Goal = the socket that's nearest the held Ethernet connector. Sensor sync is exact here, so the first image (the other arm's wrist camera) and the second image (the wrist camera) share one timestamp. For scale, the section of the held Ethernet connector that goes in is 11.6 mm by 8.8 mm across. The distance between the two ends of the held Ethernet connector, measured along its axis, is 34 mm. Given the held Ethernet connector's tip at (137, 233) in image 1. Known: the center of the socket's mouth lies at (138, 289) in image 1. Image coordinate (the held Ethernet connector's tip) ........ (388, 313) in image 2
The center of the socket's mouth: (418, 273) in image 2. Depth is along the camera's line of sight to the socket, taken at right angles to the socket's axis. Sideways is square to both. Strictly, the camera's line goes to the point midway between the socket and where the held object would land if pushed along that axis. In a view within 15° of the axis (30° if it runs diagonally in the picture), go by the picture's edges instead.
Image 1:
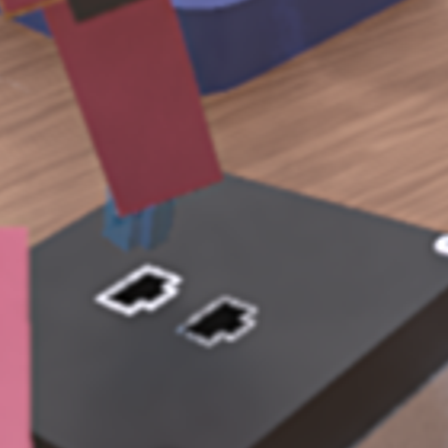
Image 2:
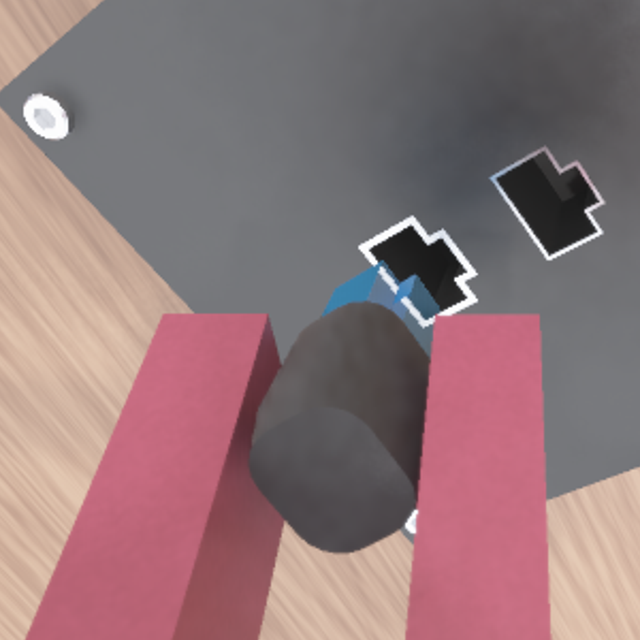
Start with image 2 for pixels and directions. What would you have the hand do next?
Tilt the held Ethernet connector's rear end 3.4° left and 13.9° to the far side, pivoting on its tip. Shift the held Ethernet connector 1.1 mm right and 1.2 mm to the far side. Then guide it straight in.
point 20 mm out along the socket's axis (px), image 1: (123, 197)
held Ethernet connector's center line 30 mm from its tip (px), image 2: (342, 452)
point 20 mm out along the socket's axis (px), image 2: (373, 368)
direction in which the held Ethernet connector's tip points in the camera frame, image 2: [0.00, -0.39, 0.92]
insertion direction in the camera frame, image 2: [0.16, -0.55, 0.82]
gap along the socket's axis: 11.7 mm
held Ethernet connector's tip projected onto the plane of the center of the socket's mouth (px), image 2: (413, 262)
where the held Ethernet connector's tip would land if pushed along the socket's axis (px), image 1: (146, 286)

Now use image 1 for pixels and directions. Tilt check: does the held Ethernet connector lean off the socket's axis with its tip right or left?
left

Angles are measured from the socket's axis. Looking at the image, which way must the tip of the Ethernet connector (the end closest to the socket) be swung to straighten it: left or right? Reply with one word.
right

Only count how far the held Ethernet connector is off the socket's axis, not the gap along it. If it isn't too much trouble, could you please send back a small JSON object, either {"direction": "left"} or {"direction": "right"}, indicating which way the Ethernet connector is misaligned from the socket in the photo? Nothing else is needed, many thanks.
{"direction": "right"}

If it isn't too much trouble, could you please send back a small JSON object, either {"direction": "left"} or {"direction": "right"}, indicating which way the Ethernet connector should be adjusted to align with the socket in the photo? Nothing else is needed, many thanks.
{"direction": "left"}

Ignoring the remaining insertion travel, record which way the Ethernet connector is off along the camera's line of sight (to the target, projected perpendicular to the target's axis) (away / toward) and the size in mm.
Away, 0.7 mm

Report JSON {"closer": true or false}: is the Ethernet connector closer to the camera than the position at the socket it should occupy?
{"closer": false}
